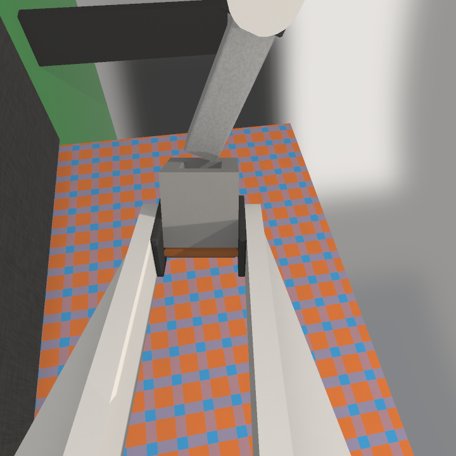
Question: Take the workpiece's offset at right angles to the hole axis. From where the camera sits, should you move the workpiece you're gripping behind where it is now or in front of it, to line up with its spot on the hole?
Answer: In front
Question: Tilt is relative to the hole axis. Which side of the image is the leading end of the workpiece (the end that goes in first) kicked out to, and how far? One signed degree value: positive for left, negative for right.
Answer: 20°
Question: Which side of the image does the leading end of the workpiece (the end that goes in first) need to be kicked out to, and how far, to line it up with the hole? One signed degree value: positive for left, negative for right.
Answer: -20°
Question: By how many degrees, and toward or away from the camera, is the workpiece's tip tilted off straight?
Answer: 29 degrees, away from the camera.
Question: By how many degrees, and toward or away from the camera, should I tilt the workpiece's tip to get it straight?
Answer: 29 degrees, toward the camera.
